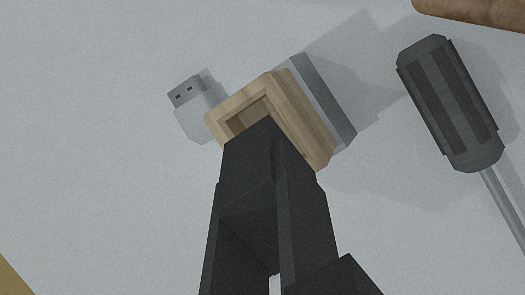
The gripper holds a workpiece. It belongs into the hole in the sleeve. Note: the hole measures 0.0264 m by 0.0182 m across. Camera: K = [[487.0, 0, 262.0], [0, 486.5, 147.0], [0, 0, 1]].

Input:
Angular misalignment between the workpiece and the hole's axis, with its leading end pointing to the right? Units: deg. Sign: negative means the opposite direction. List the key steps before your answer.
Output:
Leading end at (270, 157)
30 mm back along its center line: (272, 212)
If it were straight, that would be at (244, 182)
The difference has a component of 25.3 px to the right
At about 3.73 px/mm, that's 25.3 / 3.73 = 6.8 mm
Its back end leans asin(6.8 / 30) = 13° that way, so its leading end points to the left
Answer: -13
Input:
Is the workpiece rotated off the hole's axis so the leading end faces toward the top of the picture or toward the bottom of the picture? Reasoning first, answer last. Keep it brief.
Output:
Leading end at (270, 157)
30 mm back along its center line: (272, 212)
If it were straight, that would be at (244, 182)
The difference has a component of 30.4 px toward the bottom of the picture
At about 3.67 px/mm, that's 30.4 / 3.67 = 8.3 mm
Its back end leans asin(8.3 / 30) = 16° that way, so its leading end points toward the top of the picture
Answer: up
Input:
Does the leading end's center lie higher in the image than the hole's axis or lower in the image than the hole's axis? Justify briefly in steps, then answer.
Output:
Leading end at (270, 157), hole at (264, 139)
Gap along the axis ≈ 15.5 mm
Pushed straight in, it lands at (280, 148)
Its miss has a component of 7.3 px toward the bottom of the picture
Scale that way ≈ 2.81 px/mm
Offset = 7.3 / 2.81 = 2.6 mm
Answer: lower
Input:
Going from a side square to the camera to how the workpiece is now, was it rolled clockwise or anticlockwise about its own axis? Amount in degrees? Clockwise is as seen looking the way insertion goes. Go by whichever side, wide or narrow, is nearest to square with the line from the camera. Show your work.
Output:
Across its leading end, its midline runs from (248, 171) to (292, 143)
Square to the camera, that would run from (243, 158) to (297, 156)
So it's rolled about 34° anticlockwise
Answer: 34° anticlockwise
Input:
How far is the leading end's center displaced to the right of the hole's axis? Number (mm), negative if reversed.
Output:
+5.7
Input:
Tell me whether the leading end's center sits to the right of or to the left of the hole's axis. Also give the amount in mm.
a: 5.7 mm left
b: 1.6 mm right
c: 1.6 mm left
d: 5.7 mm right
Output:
d
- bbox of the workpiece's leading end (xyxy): [224, 113, 315, 197]
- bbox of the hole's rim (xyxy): [223, 94, 306, 184]
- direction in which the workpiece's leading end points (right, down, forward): [0.00, -0.46, 0.89]
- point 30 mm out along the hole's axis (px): (240, 158)
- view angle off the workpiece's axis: 29°
